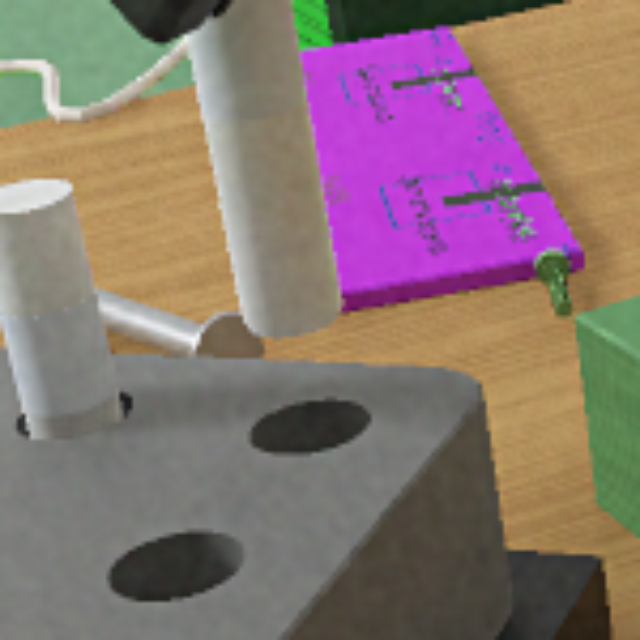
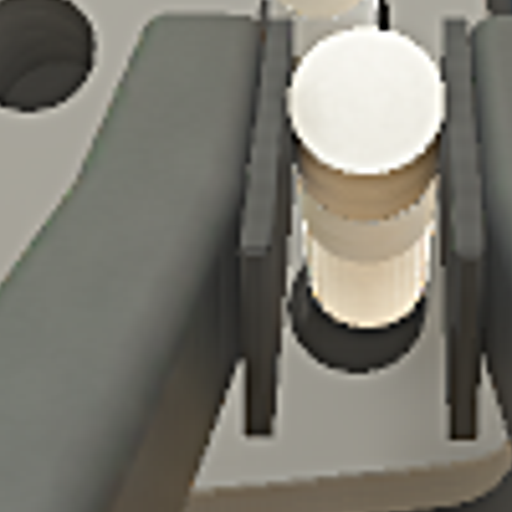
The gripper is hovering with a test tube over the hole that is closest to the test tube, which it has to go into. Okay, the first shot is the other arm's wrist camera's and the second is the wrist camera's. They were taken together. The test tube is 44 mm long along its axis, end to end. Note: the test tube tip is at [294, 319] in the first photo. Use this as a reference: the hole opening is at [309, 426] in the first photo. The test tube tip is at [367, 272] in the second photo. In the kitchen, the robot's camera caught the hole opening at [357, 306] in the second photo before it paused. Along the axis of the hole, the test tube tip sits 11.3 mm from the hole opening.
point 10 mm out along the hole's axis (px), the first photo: [292, 335]
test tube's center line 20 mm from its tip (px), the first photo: [258, 124]
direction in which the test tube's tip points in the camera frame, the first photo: [0.12, 0.89, 0.43]
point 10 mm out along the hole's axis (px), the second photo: [356, 278]
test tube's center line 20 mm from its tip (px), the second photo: [367, 206]
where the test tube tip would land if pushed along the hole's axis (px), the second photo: [367, 304]
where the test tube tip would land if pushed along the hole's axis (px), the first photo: [313, 422]
